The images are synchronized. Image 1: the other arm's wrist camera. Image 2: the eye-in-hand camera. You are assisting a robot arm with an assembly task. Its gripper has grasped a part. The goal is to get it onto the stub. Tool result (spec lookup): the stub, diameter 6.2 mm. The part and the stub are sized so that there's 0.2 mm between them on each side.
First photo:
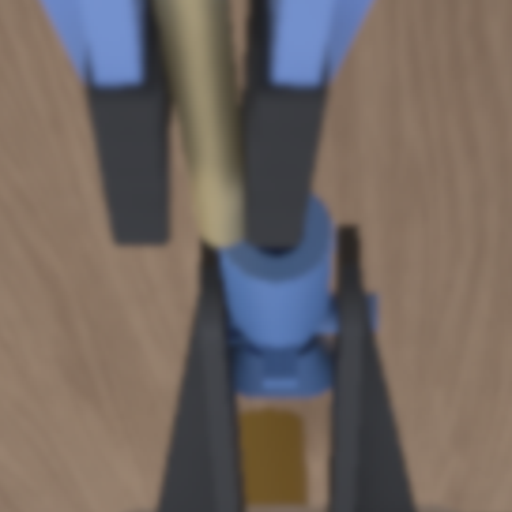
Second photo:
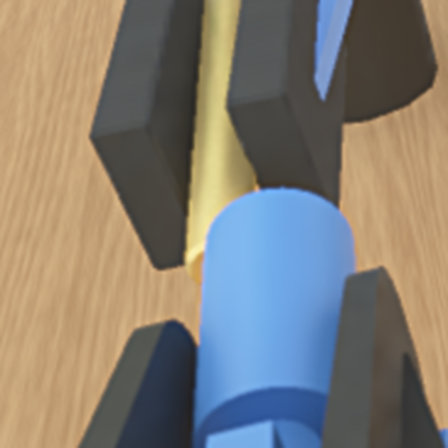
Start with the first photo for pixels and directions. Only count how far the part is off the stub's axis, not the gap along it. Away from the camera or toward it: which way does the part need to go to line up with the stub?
away

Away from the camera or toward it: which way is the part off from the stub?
toward

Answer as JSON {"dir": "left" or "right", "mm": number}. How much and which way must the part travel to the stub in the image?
{"dir": "left", "mm": 5.9}

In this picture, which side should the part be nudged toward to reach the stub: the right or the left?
It should be nudged toward the left.
